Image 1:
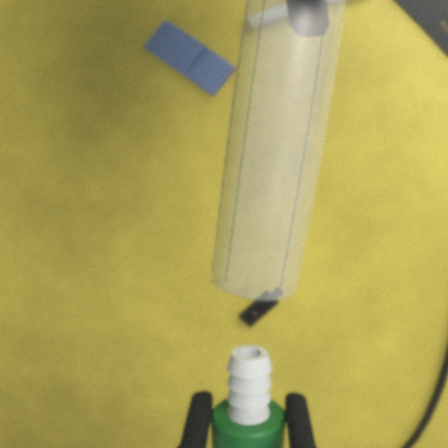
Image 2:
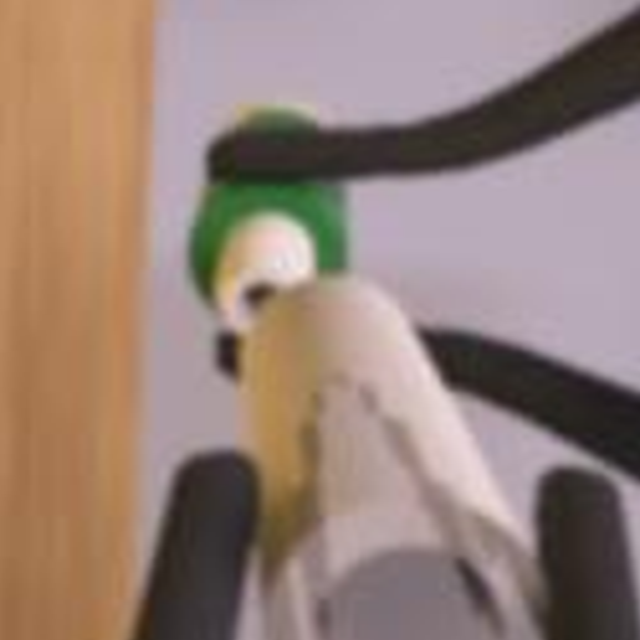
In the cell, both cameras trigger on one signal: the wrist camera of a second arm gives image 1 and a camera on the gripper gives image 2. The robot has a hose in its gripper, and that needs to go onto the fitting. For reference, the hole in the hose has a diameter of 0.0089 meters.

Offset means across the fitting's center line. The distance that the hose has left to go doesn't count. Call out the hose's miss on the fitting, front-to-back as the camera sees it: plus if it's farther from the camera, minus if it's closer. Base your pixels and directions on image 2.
-1 mm
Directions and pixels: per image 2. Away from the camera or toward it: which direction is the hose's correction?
Away from the camera.
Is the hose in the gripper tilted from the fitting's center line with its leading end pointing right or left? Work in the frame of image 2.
Left
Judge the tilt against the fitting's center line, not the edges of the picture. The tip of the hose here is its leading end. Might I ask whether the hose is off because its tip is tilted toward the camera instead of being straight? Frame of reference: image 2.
No
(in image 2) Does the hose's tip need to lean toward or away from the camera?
It needs to lean toward the camera.
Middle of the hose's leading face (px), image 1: x=253, y=284
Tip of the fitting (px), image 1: x=249, y=352
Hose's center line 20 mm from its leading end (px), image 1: x=272, y=157
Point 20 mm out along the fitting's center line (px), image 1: x=251, y=244
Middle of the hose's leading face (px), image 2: x=327, y=361
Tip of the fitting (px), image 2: x=262, y=304
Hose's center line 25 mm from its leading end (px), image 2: x=355, y=454
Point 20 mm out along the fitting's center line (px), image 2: x=251, y=393
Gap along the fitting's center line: 15 mm
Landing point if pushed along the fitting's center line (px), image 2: x=328, y=298
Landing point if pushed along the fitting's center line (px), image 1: x=251, y=367
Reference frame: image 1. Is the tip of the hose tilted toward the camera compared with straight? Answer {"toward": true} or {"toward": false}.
{"toward": false}
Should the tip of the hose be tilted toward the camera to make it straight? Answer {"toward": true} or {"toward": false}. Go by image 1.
{"toward": true}
